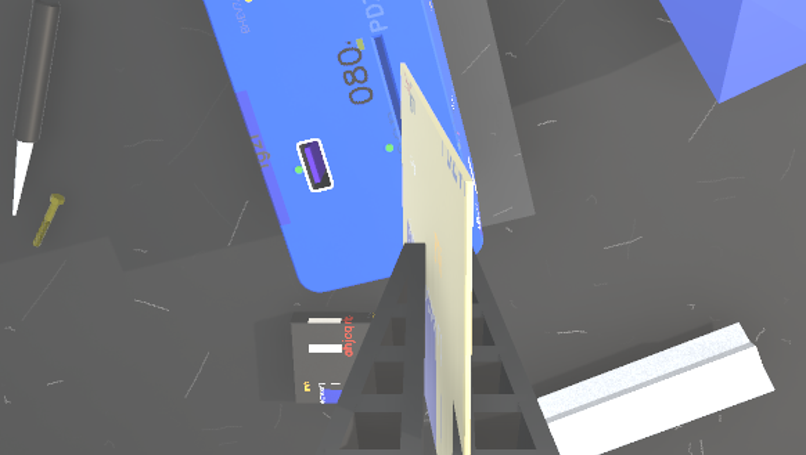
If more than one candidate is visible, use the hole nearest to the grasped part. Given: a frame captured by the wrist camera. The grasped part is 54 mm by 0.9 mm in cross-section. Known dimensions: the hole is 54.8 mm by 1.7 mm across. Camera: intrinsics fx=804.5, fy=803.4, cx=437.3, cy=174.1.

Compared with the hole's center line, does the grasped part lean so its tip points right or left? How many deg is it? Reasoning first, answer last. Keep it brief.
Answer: Tip at (404, 183)
50 mm back along its center line: (431, 274)
If it were straight, that would be at (392, 285)
The difference has a component of 37.0 px right
At about 6.13 px/mm, that's 37.0 / 6.13 = 6.0 mm
Its back end leans asin(6.0 / 50) = 7° that way, so its tip points left
So: Left, 7°

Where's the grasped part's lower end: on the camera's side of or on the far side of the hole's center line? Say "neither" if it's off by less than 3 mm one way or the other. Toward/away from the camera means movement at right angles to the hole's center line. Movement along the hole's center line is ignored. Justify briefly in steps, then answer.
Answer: Tip at (404, 183), hole at (406, 143)
Gap along the axis ≈ 25.4 mm
Pushed straight in, it lands at (408, 150)
Its miss has a component of 6.4 px away from the camera
Scale that way ≈ 3.8 px/mm
Offset = 6.4 / 3.8 = 1.7 mm
So: neither

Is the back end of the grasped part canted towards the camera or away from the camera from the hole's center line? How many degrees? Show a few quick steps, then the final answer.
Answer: Tip at (404, 183)
50 mm back along its center line: (431, 274)
If it were straight, that would be at (392, 285)
The difference has a component of 14.3 px towards the camera
At about 5.54 px/mm, that's 14.3 / 5.54 = 2.6 mm
Its back end leans asin(2.6 / 50) = 3° that way, so its tip points away from the camera
So: Towards, 3°

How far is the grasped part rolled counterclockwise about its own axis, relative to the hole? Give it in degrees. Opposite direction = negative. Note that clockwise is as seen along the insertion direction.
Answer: -14
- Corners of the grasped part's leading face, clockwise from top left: (400, 69), (404, 69), (407, 289), (403, 289)
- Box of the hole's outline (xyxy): [374, 39, 435, 239]
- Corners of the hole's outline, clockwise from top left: (374, 41), (381, 39), (435, 237), (429, 239)
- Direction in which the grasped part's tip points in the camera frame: [-0.13, -0.29, 0.95]
